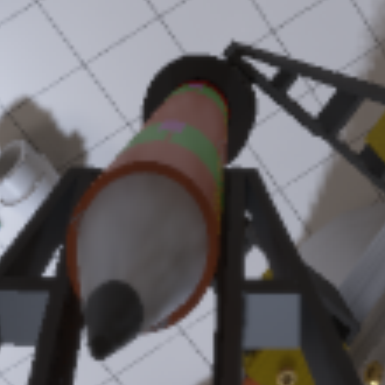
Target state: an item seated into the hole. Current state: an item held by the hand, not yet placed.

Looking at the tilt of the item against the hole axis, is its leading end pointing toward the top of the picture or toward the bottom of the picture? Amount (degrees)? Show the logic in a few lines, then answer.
Leading end at (196, 114)
50 mm back along its center line: (184, 144)
If it were straight, that would be at (173, 125)
The difference has a component of 18.3 px toward the bottom of the picture
At about 7.09 px/mm, that's 18.3 / 7.09 = 2.6 mm
Its back end leans asin(2.6 / 50) = 3° that way, so its leading end points toward the top of the picture
Answer: 3° up
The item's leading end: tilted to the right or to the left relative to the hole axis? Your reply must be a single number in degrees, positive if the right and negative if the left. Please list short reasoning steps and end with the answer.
Leading end at (196, 114)
50 mm back along its center line: (184, 144)
If it were straight, that would be at (173, 125)
The difference has a component of 11.7 px to the right
At about 6.42 px/mm, that's 11.7 / 6.42 = 1.8 mm
Its back end leans asin(1.8 / 50) = 2° that way, so its leading end points to the left
Answer: -2
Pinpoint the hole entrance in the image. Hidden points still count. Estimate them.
(197, 113)
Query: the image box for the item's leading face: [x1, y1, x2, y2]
[169, 85, 223, 143]
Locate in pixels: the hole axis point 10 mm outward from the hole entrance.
(193, 115)
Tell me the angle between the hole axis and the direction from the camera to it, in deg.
5
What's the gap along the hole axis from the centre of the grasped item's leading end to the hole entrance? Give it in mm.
Can't tell exactly from nearly end-on: probably 0 to 4 mm. A look from the side would help.
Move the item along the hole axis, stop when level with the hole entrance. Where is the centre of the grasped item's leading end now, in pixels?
(197, 114)
